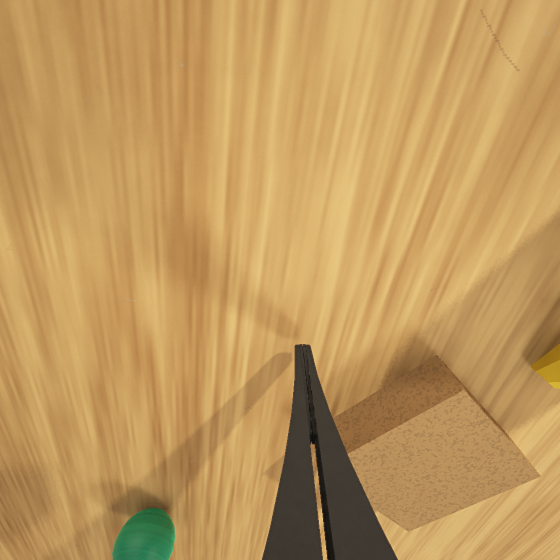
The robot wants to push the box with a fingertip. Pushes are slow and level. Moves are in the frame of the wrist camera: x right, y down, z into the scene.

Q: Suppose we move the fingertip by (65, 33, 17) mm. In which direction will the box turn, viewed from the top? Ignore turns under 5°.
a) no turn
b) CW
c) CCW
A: b

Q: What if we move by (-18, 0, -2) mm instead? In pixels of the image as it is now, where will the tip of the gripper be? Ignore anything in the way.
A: (260, 349)
